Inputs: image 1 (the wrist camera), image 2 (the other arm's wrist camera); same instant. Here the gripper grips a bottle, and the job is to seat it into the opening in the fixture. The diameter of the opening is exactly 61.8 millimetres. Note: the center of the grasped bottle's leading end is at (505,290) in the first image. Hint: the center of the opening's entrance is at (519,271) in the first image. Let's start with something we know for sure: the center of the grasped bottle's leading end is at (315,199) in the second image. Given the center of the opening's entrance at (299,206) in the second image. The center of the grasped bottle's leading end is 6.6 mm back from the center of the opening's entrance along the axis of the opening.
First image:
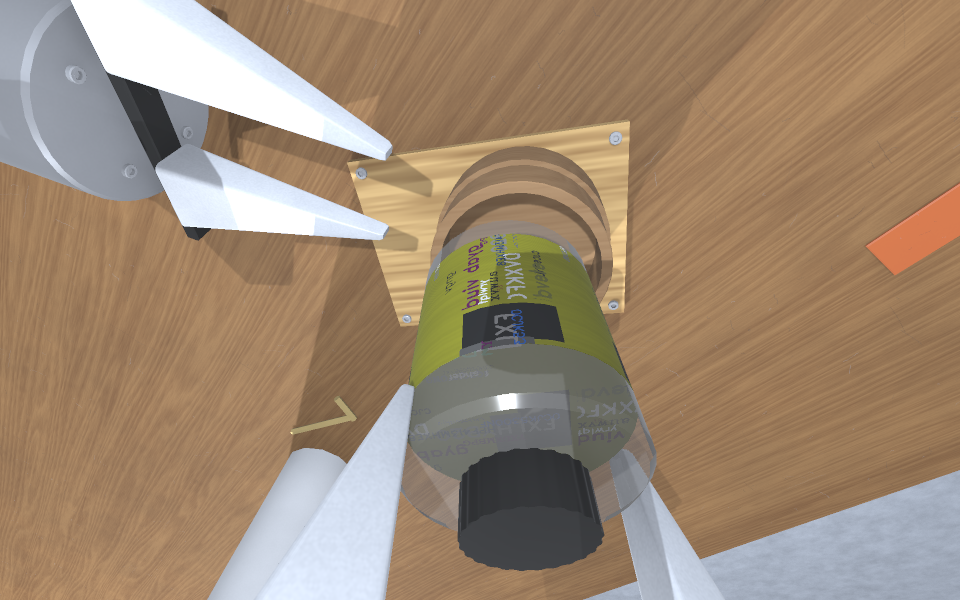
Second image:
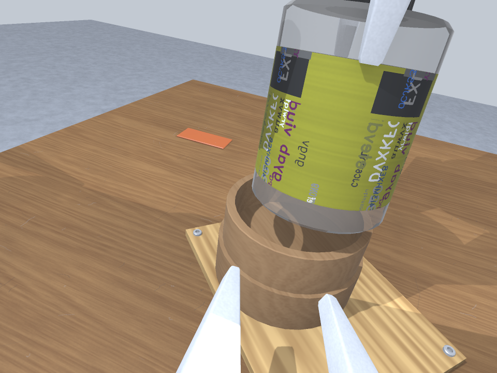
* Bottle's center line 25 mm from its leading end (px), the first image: (510,334)
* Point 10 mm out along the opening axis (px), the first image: (518,284)
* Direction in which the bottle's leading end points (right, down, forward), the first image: [-0.01, -0.60, 0.80]
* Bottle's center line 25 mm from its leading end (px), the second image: (329,148)
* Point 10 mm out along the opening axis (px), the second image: (303,189)
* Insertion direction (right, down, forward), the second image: [-0.13, 0.84, 0.53]
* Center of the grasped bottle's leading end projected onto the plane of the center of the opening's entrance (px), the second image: (311,211)
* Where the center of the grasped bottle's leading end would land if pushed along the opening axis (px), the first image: (507,281)
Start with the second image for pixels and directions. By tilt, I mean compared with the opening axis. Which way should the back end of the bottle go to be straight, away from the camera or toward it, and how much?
Toward the camera, 8 degrees.
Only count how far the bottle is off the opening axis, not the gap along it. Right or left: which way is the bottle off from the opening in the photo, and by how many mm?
Right, 6.4 mm
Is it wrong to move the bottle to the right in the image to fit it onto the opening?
Yes
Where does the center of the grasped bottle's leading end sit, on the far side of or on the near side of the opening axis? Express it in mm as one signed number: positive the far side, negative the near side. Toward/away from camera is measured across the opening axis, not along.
-1.0
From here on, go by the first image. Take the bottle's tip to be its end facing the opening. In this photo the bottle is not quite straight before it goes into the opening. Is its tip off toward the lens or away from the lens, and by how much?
Toward the lens, 4°
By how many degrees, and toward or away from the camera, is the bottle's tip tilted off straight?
4 degrees, toward the camera.
